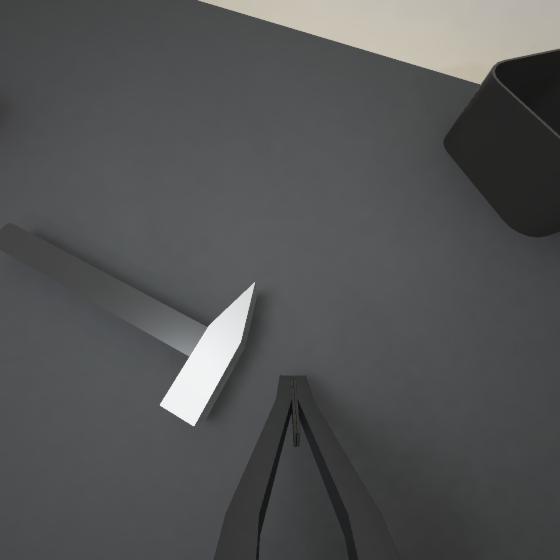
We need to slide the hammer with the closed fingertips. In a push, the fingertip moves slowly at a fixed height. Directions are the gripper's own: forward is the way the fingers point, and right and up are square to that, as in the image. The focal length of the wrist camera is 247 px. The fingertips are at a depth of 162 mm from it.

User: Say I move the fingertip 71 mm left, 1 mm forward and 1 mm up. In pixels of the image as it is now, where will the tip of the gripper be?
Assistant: (184, 378)

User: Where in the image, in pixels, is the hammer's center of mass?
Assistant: (200, 347)

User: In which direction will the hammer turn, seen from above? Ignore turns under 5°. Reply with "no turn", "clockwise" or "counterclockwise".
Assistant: clockwise
